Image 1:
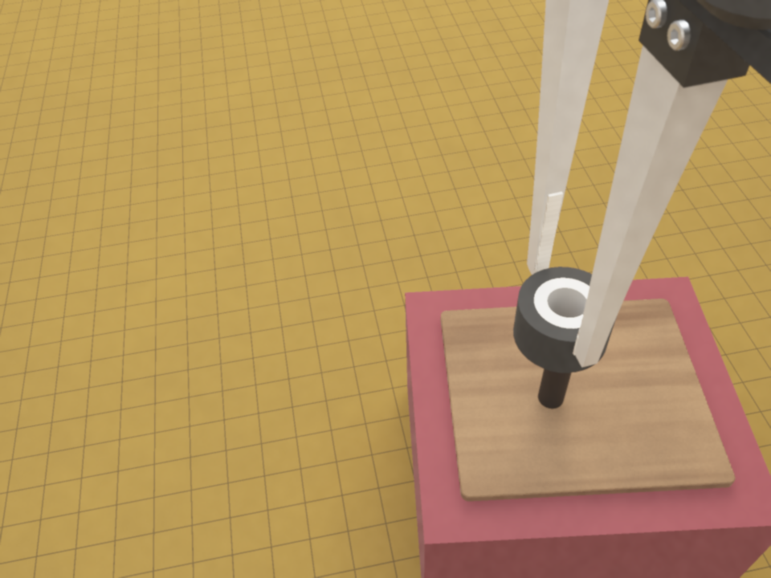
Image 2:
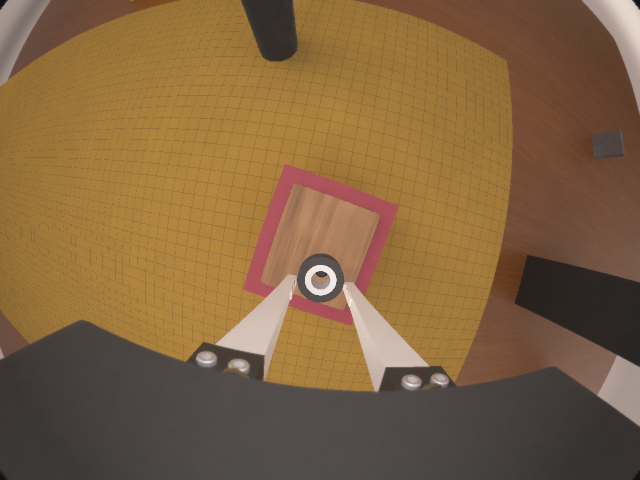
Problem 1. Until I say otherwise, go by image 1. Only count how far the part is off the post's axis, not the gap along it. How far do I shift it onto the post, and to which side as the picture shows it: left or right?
2.1 mm to the right
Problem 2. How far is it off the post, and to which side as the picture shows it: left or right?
2.1 mm to the left
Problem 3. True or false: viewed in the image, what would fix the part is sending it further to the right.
True
